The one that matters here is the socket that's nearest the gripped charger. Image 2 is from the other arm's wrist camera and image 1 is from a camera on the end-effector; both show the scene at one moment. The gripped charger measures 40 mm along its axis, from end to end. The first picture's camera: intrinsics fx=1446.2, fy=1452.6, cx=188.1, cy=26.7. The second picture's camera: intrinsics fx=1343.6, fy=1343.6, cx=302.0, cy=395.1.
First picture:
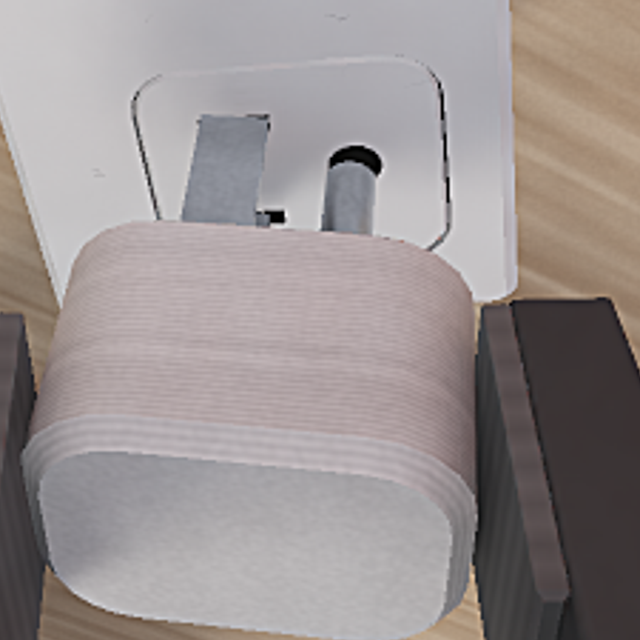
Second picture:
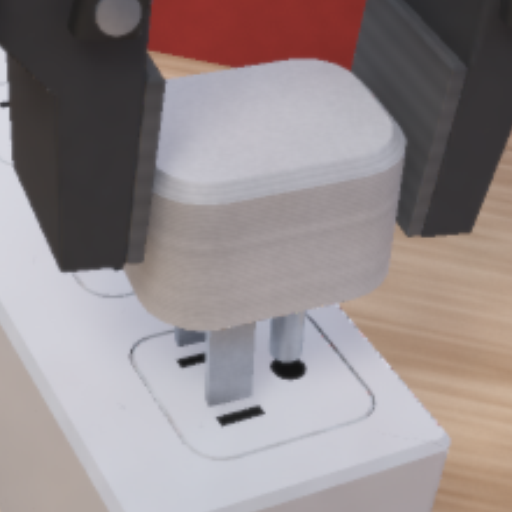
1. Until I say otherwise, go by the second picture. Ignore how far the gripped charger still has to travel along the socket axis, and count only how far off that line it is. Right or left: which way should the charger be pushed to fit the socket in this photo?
It should be pushed to the right.
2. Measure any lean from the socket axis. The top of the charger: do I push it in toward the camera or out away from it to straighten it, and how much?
Out away from the camera, 2 degrees
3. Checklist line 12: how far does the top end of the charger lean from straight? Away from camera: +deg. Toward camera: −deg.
-2°
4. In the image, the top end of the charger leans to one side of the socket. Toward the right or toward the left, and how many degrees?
Toward the left, 4°
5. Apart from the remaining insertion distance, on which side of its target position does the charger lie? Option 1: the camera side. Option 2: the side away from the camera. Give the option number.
2
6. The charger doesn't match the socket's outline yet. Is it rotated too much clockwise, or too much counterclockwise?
It's rotated too much clockwise.
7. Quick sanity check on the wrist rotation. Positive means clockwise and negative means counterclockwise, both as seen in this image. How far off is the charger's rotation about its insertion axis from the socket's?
6°
